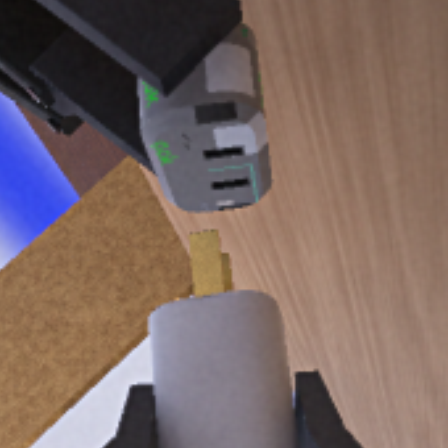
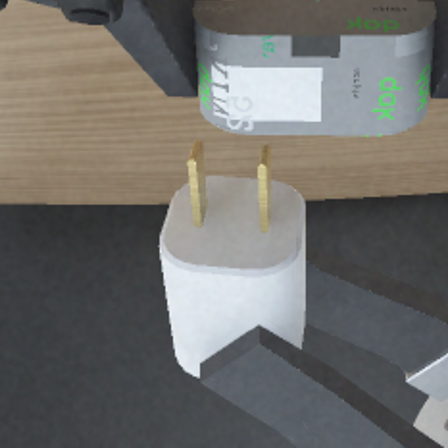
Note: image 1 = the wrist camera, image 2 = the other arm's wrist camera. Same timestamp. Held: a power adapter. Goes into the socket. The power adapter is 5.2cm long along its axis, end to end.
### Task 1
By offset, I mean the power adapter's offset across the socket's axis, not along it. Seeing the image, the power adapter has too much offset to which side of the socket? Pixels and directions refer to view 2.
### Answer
The left
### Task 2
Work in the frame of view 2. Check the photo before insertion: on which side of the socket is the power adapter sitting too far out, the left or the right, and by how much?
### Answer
The left, 16 mm
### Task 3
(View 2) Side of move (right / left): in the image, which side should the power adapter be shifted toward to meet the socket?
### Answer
Right
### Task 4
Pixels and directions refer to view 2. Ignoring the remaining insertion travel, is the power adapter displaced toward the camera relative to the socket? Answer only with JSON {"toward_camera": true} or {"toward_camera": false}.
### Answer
{"toward_camera": true}
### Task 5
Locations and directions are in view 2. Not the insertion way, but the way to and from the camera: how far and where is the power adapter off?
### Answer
6 mm too close to the camera
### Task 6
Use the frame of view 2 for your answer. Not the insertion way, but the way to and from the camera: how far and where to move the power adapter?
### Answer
6 mm farther from the camera
